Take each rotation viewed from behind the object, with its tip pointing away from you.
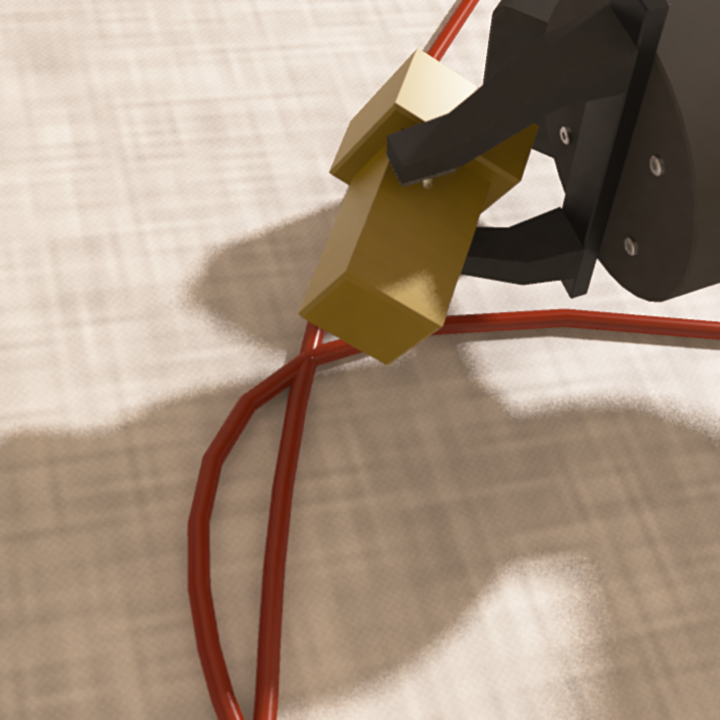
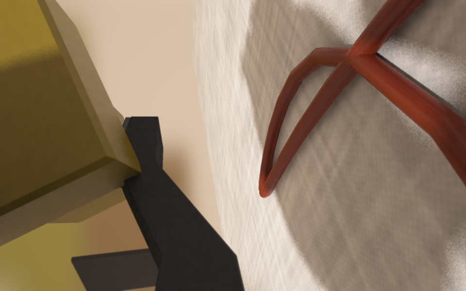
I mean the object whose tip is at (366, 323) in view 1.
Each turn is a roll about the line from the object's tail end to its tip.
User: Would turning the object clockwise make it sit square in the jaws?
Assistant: Yes
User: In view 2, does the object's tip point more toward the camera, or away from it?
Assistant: Away
